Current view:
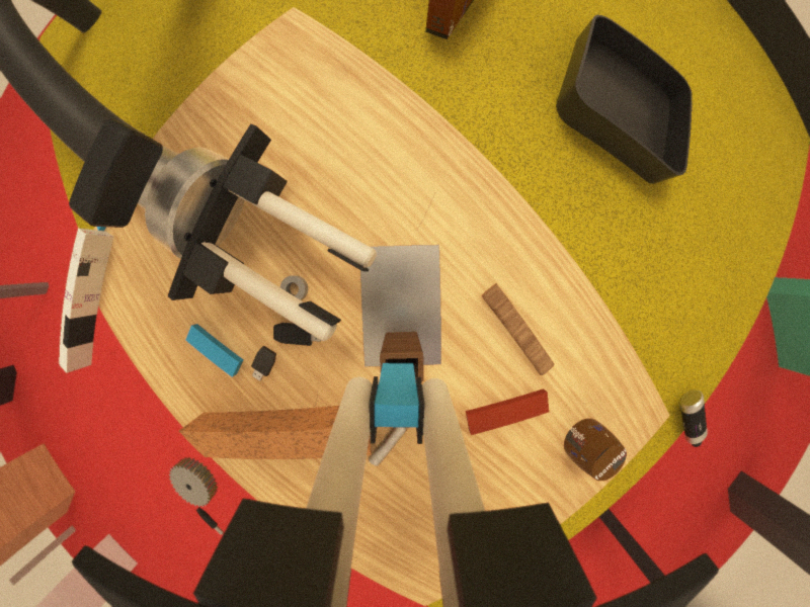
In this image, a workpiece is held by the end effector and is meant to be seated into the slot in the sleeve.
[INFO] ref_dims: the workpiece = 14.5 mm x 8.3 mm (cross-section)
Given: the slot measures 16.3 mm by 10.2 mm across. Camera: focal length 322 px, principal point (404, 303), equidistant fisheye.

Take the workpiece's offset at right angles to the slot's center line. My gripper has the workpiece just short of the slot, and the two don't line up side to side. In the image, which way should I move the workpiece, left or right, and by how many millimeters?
Right, 2 mm
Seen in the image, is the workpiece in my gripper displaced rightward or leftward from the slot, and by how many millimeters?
Leftward, 2 mm
